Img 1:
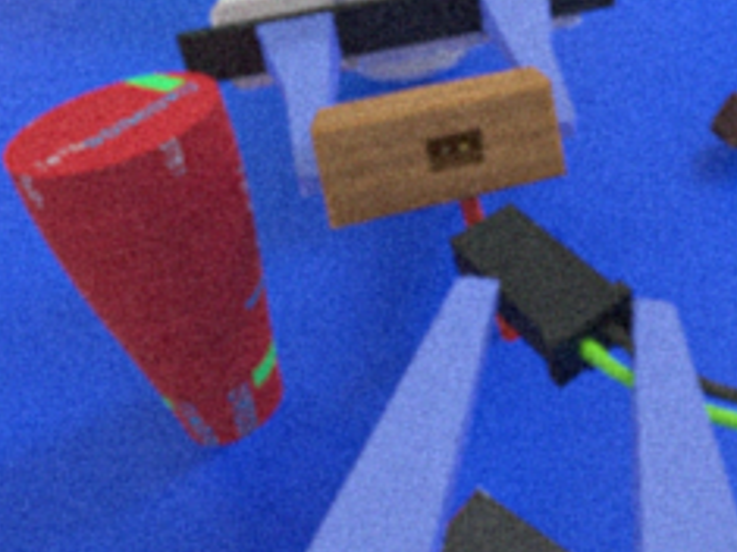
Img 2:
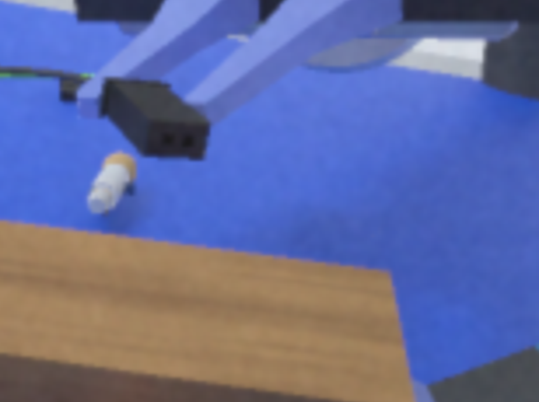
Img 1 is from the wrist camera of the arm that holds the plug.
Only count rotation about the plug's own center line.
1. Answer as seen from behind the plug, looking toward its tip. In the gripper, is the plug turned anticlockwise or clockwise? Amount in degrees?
anticlockwise, 16°

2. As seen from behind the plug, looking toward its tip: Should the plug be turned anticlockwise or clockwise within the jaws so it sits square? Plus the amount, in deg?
clockwise, 16°

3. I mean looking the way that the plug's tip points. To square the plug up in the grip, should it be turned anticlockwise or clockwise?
clockwise

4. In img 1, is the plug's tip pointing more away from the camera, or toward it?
away

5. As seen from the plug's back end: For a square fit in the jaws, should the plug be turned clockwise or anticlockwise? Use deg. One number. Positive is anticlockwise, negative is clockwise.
-16
